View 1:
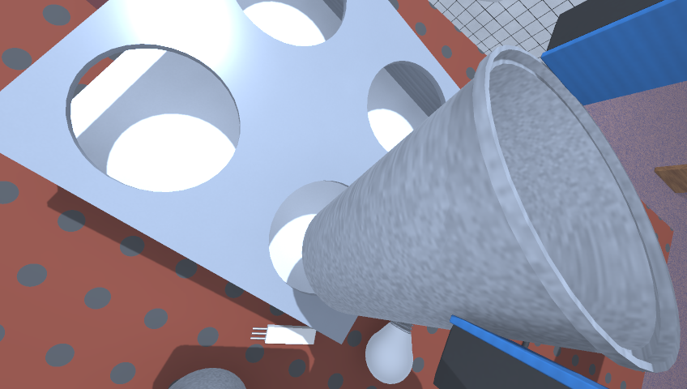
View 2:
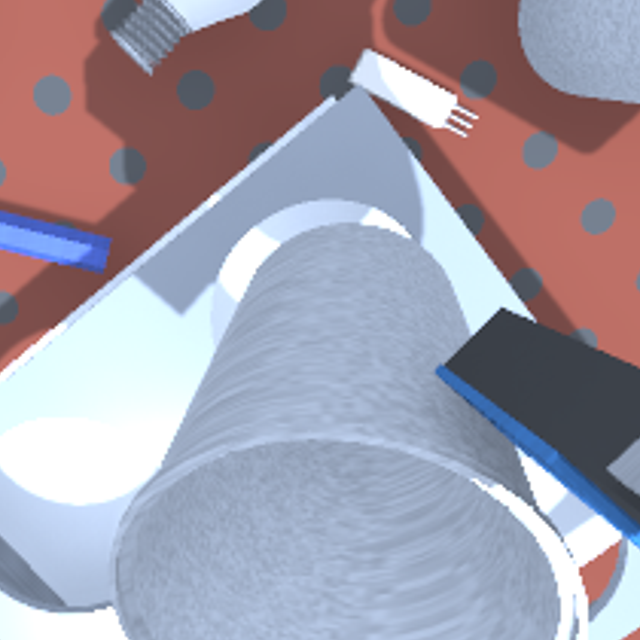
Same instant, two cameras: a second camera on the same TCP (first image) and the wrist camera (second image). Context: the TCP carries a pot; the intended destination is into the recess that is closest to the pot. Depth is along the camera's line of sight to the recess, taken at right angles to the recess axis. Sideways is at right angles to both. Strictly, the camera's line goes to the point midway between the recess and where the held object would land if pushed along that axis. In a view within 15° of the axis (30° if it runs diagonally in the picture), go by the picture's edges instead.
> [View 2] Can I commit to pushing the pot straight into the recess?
No. Tilt the pot's tail end 12.2 degrees to the right and 17.4 degrees toward the top of the picture, pivoting on its tip. Then guide it straight in.
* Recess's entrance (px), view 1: (327, 238)
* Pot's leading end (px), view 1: (352, 254)
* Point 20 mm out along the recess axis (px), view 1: (345, 244)
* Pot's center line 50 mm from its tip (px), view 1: (455, 223)
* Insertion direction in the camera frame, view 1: [-0.42, 0.00, 0.91]
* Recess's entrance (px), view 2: (325, 316)
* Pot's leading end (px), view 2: (346, 321)
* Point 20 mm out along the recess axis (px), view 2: (343, 333)
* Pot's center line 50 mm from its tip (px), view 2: (338, 472)
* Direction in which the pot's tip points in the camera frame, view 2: [0.22, -0.51, 0.83]
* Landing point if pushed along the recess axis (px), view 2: (324, 301)
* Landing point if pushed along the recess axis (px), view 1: (329, 244)
